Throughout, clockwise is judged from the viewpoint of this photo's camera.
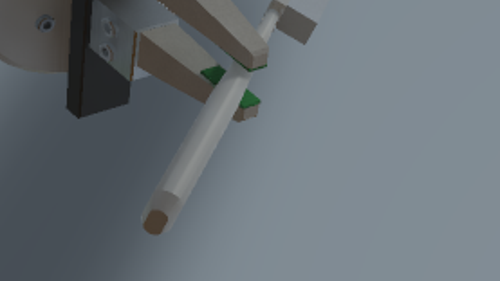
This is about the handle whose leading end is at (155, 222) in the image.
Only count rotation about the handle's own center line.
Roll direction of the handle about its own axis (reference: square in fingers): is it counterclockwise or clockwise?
clockwise
